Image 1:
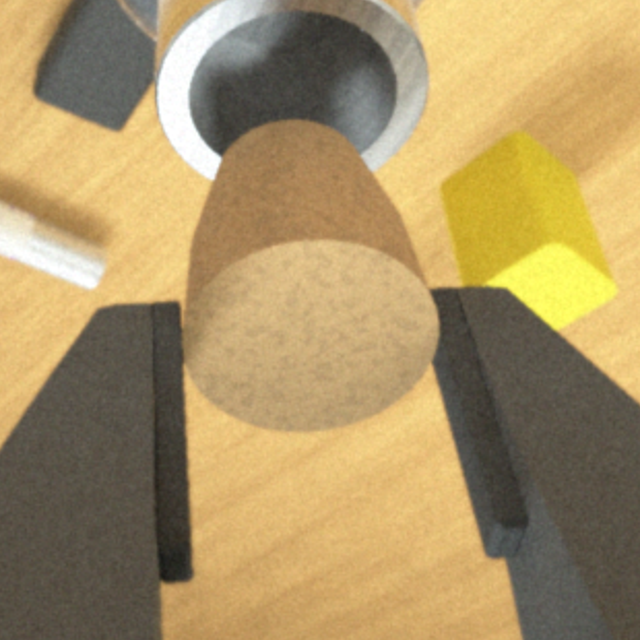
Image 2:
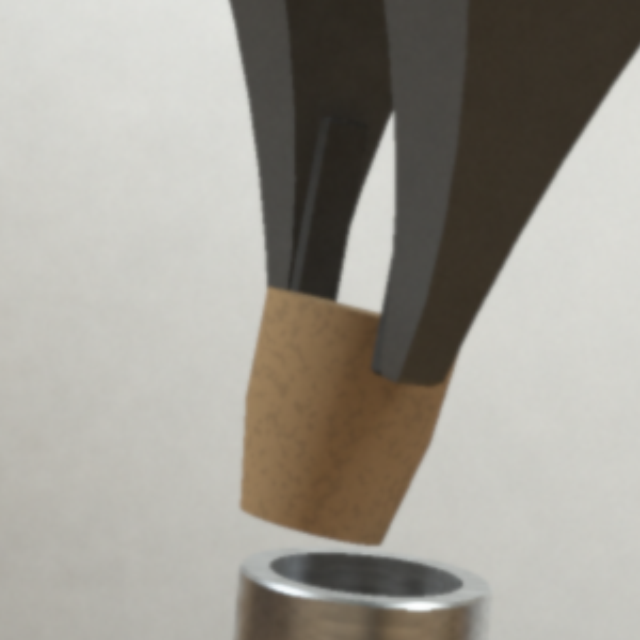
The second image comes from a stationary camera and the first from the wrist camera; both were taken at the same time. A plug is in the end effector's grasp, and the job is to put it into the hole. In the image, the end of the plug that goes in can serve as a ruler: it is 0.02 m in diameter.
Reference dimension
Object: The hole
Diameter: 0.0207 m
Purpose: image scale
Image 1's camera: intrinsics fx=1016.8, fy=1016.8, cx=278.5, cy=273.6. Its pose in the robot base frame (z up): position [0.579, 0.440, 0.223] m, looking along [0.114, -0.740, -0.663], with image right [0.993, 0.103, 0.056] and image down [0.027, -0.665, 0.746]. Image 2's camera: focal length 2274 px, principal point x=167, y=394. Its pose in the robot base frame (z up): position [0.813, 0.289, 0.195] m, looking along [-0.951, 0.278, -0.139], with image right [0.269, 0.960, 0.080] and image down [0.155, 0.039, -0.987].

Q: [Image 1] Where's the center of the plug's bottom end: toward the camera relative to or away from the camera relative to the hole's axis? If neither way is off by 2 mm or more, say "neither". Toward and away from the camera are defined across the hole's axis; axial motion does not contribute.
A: away

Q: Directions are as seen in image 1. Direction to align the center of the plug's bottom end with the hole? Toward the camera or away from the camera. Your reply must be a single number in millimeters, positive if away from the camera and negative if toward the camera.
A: -7

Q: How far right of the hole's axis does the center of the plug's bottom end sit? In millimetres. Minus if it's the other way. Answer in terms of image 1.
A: -1

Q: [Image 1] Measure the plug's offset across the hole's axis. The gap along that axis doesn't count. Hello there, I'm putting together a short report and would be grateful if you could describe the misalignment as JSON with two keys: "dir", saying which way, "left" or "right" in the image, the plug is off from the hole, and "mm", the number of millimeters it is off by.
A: {"dir": "left", "mm": 1}

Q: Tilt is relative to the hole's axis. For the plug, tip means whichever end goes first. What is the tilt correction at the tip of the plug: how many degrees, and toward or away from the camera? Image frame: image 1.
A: 9.9° toward the camera

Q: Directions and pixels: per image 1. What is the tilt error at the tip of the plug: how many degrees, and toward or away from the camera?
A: 9.9° away from the camera

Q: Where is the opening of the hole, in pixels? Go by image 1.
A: x=292, y=100

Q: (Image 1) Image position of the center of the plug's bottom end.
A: x=290, y=187

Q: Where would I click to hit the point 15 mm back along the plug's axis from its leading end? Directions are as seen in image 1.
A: x=302, y=281

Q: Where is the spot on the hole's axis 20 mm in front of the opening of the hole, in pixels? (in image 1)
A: x=308, y=249

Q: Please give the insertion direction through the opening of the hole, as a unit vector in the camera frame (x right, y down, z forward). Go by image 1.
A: [-0.06, -0.75, 0.66]

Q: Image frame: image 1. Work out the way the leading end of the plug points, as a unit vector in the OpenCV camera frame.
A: [-0.06, -0.62, 0.78]

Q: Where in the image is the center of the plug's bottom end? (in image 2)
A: x=310, y=525

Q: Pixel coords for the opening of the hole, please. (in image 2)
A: x=366, y=574

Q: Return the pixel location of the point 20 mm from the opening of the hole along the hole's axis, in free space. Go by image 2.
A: x=383, y=388

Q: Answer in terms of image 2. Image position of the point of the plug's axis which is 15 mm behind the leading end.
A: x=346, y=387

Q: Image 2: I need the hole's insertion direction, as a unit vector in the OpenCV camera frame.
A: [-0.08, 0.99, 0.14]

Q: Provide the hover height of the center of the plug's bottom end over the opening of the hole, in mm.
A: 5 mm

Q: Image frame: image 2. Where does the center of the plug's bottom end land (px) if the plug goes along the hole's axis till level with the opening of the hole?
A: x=306, y=573

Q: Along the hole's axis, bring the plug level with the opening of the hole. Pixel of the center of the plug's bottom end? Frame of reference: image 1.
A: x=287, y=152
